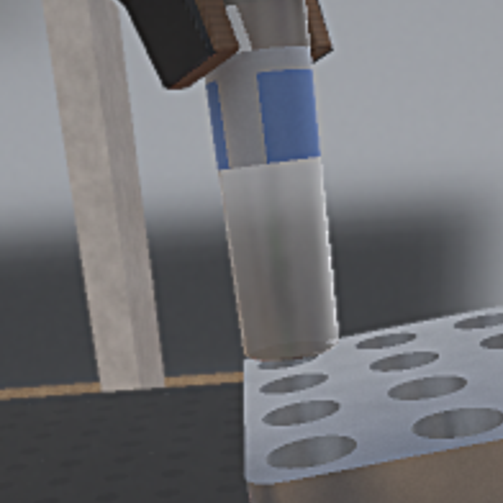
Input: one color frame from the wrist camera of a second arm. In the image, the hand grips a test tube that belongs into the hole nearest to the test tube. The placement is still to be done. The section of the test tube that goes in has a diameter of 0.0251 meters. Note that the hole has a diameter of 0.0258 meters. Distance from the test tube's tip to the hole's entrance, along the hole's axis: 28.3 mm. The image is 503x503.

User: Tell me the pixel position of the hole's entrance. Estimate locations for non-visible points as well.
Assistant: [311, 451]

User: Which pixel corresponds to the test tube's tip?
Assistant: [291, 350]

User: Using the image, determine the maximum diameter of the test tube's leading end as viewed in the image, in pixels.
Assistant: 85 px

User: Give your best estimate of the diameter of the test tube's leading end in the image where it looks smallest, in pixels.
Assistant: 18 px

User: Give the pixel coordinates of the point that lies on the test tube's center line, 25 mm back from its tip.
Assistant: [279, 252]

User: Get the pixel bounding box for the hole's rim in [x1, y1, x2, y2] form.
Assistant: [265, 435, 357, 468]

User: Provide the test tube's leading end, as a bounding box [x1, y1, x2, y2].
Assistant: [249, 340, 334, 361]

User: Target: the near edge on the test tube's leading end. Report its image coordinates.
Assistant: [293, 360]

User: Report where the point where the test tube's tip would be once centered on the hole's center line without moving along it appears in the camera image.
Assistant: [292, 350]

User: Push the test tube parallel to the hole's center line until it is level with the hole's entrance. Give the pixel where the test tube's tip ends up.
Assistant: [310, 451]

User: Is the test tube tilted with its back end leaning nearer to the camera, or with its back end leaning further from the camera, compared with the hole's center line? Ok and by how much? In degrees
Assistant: Nearer, 1 degree

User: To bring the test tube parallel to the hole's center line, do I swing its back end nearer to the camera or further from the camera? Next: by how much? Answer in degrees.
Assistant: Further, 1 degree

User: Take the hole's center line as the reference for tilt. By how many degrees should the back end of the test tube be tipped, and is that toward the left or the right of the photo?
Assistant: 4°, toward the left.

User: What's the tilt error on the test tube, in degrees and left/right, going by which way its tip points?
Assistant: 4° left

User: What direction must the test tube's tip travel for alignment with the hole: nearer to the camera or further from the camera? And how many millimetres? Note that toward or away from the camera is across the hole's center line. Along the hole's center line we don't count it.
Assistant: Unclear from this view: somewhere between 8.0 mm nearer and 2.0 mm further. A closer look or another angle would help.
